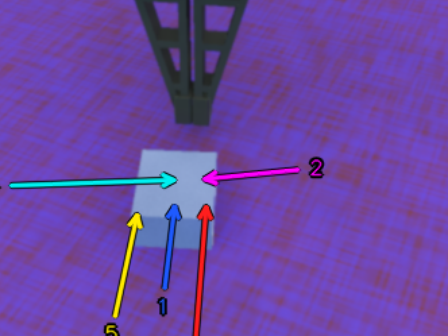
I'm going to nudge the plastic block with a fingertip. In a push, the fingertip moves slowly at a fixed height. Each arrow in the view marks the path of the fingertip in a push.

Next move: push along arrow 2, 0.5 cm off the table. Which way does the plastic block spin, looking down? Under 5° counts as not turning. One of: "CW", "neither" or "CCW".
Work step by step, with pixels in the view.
The push goes from [297, 169] to [204, 179].
In the view, it goes mostly left.
The center of mass is at [176, 198]. Projected to the push's height, it's at [176, 203].
The push's line passes above the center of mass.
Pushing left, above the center of mass, turns it counterclockwise.
Answer: CCW
